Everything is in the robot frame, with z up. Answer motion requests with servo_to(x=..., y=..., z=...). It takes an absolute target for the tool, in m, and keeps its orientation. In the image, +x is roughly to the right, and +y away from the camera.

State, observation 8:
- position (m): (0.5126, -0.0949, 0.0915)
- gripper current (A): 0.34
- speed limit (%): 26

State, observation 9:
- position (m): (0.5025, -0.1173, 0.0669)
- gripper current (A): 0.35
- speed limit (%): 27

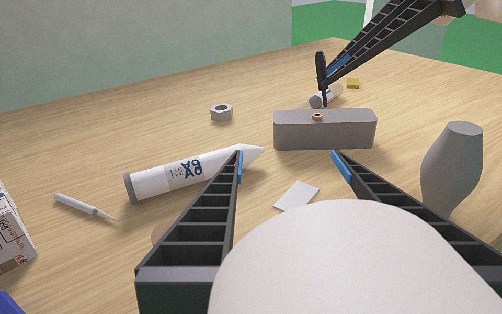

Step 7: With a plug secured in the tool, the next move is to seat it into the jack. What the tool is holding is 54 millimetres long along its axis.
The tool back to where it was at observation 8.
servo_to(x=0.5126, y=-0.0949, z=0.0915)

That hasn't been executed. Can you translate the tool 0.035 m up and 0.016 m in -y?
servo_to(x=0.5025, y=-0.1333, z=0.1019)
